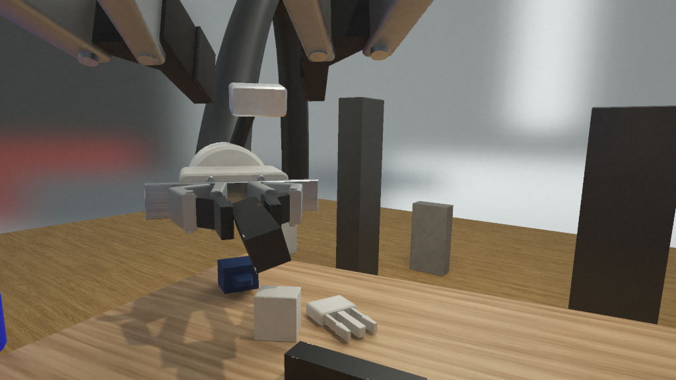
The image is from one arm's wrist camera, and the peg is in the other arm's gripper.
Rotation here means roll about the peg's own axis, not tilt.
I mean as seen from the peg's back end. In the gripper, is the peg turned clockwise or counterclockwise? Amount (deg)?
17 degrees clockwise
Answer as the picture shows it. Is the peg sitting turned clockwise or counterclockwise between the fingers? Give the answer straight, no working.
counterclockwise
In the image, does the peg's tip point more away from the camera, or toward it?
toward
